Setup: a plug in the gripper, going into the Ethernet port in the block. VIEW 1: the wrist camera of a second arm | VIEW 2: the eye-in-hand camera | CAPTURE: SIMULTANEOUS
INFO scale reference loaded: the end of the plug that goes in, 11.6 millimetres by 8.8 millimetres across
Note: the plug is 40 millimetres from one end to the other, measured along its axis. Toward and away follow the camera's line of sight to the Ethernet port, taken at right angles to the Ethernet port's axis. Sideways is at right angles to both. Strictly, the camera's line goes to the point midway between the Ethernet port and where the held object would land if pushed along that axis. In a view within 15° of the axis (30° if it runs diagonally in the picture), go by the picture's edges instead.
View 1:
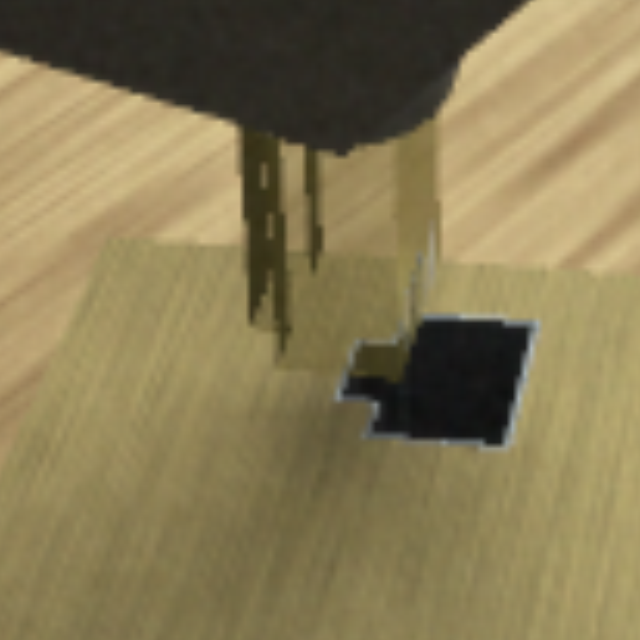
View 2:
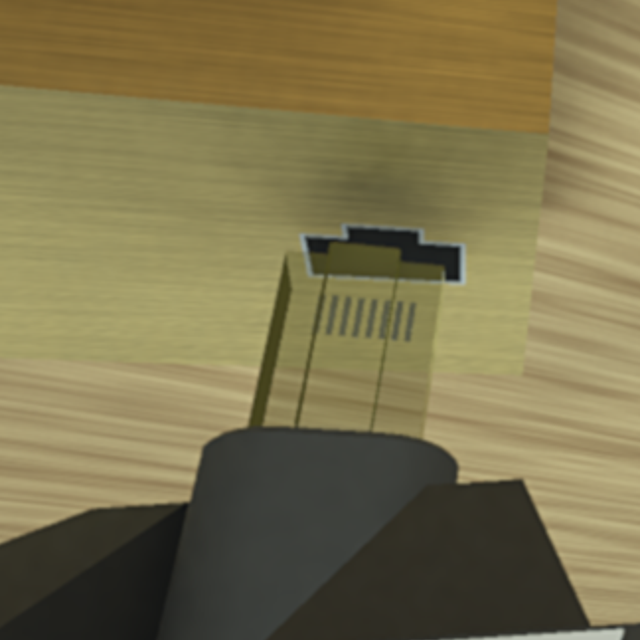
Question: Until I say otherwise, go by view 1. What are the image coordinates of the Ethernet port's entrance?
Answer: (454, 378)

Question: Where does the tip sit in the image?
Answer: (360, 315)

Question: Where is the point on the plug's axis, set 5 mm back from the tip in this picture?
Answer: (357, 234)

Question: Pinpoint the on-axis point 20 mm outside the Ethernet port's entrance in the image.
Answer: (454, 39)

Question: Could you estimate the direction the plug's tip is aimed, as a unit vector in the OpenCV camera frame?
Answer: [0.04, 0.76, 0.65]

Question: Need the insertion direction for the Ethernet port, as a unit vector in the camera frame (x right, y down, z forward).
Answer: [0.03, 0.78, 0.63]

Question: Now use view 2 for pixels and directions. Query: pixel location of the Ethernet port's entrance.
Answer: (386, 259)

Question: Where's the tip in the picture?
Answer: (368, 275)

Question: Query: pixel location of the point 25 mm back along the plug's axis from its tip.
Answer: (311, 588)

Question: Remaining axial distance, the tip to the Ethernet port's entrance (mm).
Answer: 4 mm

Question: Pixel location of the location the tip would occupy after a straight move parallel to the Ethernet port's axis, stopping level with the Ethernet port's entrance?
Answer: (374, 232)

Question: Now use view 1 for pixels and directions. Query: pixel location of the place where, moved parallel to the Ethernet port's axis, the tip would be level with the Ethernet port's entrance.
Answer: (362, 378)

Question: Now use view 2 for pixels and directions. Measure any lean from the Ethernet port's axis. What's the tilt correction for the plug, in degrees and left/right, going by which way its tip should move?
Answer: 2° left

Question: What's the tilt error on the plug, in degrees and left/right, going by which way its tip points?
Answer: 2° right

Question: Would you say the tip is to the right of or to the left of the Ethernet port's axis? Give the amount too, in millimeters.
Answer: left, 1 mm

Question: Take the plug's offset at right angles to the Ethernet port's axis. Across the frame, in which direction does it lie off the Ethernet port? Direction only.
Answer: left

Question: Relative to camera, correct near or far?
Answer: Far

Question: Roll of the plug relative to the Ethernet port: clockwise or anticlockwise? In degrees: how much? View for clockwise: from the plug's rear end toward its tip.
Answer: clockwise, 2°

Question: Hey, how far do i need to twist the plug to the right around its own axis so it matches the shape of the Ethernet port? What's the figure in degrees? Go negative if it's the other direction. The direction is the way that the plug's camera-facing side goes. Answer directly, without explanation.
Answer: -2

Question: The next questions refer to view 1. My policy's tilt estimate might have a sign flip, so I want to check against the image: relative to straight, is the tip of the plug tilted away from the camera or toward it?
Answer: The tip is tilted away from the camera.

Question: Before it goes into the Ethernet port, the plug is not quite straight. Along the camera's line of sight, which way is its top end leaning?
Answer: Toward the camera
